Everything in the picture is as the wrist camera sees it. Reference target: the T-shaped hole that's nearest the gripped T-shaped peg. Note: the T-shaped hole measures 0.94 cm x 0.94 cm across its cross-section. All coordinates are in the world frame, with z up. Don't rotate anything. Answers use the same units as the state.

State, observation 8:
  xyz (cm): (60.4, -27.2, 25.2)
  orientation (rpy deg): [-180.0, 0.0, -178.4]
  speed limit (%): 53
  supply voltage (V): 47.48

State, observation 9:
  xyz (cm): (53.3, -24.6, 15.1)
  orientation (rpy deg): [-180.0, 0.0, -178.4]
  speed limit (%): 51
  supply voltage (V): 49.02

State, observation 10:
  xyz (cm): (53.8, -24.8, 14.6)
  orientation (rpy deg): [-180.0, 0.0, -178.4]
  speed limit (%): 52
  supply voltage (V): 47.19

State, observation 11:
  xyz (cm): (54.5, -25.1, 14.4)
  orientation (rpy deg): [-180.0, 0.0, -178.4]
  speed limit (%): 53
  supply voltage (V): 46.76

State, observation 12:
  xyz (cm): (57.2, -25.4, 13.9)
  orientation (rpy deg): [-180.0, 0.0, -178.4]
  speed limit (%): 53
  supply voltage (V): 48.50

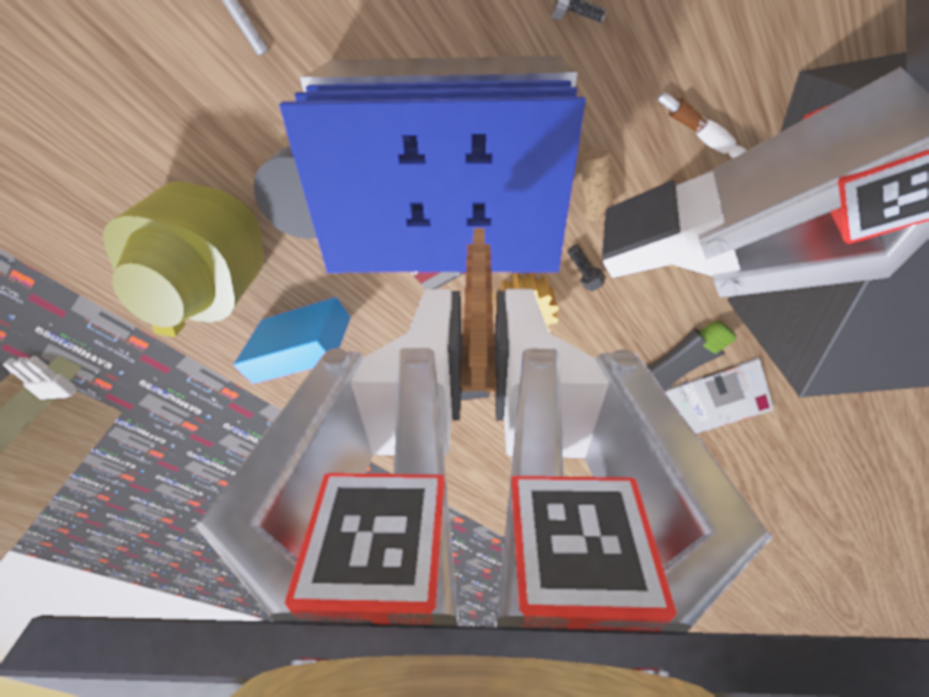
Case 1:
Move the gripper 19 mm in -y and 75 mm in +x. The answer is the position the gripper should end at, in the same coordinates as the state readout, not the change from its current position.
(64.7, -27.3, 13.9)

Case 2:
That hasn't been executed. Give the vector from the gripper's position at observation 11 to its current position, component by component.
(2.7, -0.3, -0.5)
